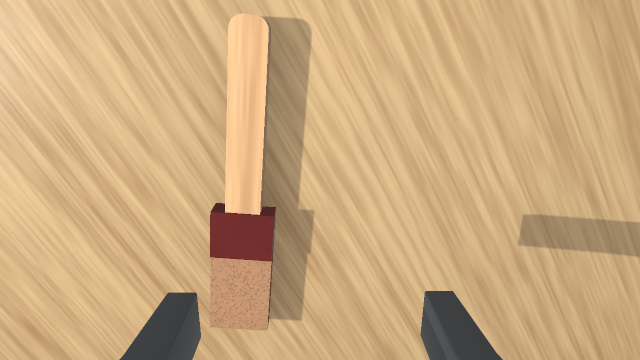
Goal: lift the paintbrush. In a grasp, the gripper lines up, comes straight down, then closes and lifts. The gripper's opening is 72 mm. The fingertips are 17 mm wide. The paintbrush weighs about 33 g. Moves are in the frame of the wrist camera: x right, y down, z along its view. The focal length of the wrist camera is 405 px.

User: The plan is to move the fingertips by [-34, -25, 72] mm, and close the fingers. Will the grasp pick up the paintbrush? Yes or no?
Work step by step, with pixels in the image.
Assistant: Open fingertips: [173, 217] and [317, 217]
Their height above the table: 18 mm
Way in: clear.
Between the pads: nothing. They close 5 mm short of it.
Answer: No
